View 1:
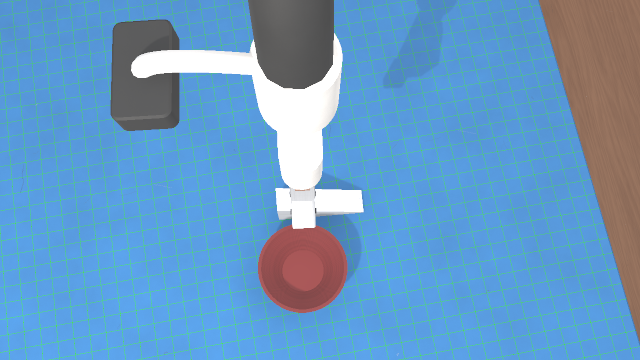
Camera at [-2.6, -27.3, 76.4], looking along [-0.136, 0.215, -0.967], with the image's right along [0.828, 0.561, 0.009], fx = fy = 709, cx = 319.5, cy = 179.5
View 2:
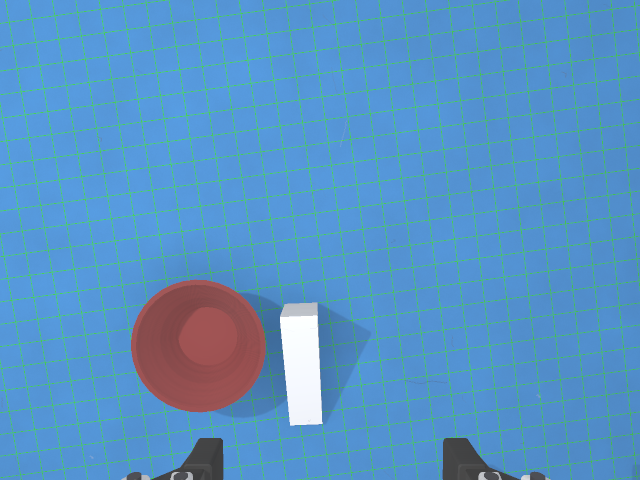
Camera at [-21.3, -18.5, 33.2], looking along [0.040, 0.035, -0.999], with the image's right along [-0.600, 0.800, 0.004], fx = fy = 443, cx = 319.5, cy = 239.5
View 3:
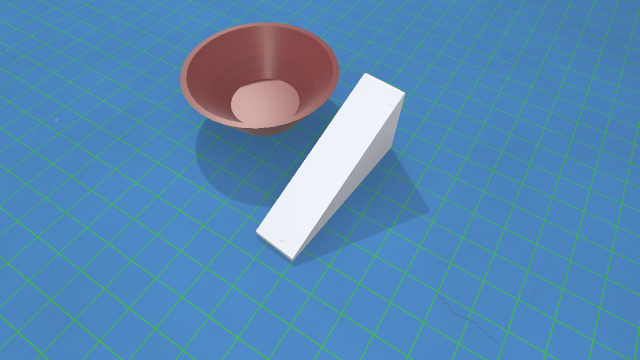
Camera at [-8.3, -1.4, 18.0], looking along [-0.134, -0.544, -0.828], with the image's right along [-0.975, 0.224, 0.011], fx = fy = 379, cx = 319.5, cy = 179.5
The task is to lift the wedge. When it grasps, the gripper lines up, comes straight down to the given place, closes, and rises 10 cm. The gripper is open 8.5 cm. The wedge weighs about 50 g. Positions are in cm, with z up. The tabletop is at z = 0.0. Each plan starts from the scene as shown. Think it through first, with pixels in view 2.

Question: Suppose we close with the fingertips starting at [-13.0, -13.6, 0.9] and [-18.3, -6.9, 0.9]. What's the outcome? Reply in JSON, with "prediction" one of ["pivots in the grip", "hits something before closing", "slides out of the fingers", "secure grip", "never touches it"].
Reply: Open fingertips: [303, 346] and [418, 342]
Their height above the table: 0.9 cm
Way in: a finger hits the wedge at [290, 345].
Answer: {"prediction": "hits something before closing"}

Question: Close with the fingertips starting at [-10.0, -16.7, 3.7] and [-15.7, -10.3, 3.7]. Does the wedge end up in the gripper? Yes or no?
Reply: Open fingertips: [240, 365] and [365, 354]
Their height above the table: 3.7 cm
Way in: clear.
Between the pads: nothing. They close 0.3 cm short of it.
Answer: No
